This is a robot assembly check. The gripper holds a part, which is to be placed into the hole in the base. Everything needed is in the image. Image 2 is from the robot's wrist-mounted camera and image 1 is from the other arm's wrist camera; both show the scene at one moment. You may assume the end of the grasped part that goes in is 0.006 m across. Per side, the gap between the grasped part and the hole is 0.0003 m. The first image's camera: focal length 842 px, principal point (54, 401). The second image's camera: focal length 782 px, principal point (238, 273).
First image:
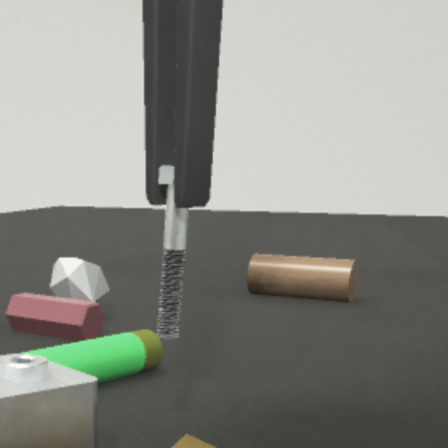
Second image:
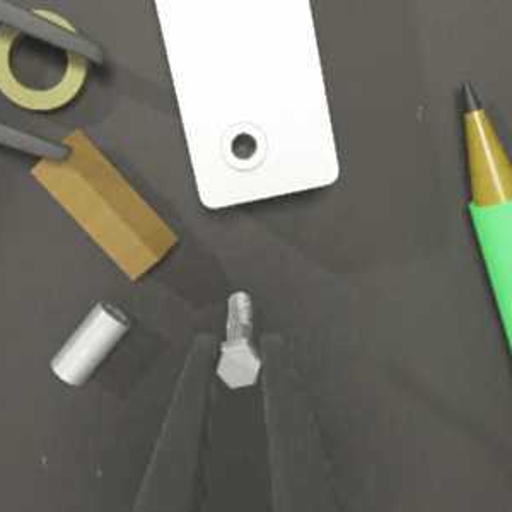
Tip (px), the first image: (167, 336)
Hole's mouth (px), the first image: (23, 359)
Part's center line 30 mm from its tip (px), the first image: (176, 221)
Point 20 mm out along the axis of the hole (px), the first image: (23, 279)
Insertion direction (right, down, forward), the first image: [0.00, 0.96, 0.28]
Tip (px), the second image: (240, 302)
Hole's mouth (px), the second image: (244, 146)
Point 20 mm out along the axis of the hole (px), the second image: (244, 154)
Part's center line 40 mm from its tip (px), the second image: (238, 361)
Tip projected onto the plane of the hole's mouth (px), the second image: (240, 299)
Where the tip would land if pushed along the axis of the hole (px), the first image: (167, 347)

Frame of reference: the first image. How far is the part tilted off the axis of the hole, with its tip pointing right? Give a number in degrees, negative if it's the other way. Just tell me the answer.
-2

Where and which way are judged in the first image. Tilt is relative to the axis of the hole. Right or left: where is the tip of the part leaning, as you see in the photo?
left

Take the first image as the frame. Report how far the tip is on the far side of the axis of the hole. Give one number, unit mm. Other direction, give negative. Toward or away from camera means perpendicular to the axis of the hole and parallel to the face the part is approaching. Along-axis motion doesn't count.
16.6

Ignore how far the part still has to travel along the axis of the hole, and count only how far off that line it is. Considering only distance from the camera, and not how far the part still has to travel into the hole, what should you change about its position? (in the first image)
Move it closer to the camera

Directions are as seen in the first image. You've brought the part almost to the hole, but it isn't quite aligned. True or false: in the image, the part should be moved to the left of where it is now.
True

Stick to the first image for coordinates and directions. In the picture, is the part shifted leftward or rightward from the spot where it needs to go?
It's shifted rightward.

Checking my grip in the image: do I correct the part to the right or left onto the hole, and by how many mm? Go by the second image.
Right, 1.0 mm

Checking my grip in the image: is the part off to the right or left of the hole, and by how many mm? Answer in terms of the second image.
Left, 1.0 mm
